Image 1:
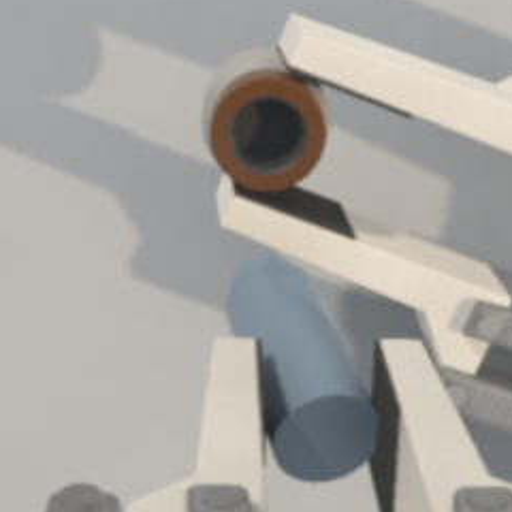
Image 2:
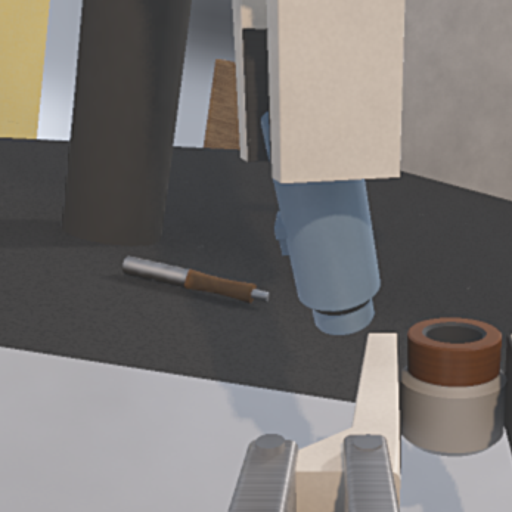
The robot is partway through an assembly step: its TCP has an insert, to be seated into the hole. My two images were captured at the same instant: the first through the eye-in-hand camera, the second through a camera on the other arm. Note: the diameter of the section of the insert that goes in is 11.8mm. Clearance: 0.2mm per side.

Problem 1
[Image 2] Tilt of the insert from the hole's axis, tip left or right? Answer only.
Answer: right
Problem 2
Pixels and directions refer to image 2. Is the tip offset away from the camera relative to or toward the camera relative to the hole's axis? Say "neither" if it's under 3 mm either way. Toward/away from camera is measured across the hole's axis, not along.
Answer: toward
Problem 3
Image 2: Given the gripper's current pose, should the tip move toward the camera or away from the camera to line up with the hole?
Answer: away
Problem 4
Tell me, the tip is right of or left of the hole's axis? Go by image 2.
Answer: left
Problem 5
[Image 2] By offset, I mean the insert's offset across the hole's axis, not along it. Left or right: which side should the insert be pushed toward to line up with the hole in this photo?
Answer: right
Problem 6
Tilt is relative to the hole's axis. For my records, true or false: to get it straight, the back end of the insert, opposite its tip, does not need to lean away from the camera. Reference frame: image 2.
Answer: False
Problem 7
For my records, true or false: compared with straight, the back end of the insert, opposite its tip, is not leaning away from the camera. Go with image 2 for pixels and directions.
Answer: True
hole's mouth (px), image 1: [268, 135]
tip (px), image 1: [263, 280]
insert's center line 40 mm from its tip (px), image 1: [322, 427]
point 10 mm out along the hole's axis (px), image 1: [270, 149]
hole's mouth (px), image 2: [454, 332]
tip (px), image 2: [344, 318]
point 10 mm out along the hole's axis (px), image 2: [456, 286]
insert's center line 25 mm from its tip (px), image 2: [324, 205]
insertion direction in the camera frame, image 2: [-0.01, 0.95, 0.30]
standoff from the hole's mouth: 6 mm
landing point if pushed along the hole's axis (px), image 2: [345, 345]
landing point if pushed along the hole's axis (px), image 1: [262, 269]
